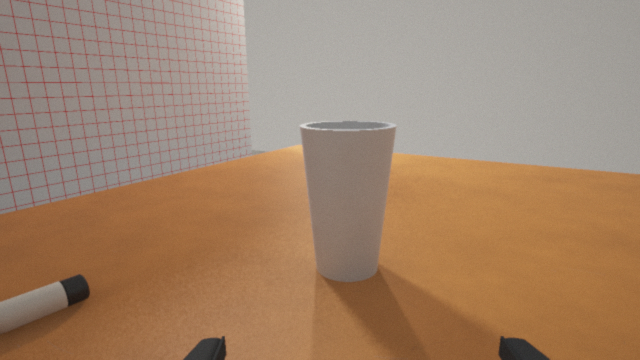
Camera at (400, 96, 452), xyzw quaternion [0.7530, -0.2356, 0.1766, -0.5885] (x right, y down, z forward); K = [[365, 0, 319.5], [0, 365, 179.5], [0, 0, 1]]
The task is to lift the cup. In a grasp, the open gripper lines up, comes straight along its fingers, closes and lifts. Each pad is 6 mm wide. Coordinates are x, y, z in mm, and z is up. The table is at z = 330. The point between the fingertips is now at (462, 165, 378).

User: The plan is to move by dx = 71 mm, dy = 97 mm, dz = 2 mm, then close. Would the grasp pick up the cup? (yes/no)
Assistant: no
